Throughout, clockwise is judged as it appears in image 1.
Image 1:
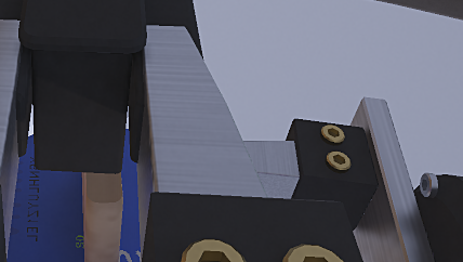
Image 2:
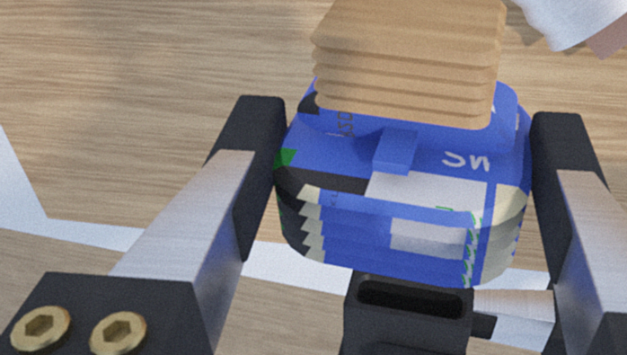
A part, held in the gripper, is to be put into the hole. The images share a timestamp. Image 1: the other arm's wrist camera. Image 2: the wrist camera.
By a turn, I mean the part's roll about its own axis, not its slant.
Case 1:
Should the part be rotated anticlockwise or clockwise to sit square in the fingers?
clockwise
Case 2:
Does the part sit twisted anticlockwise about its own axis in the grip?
yes
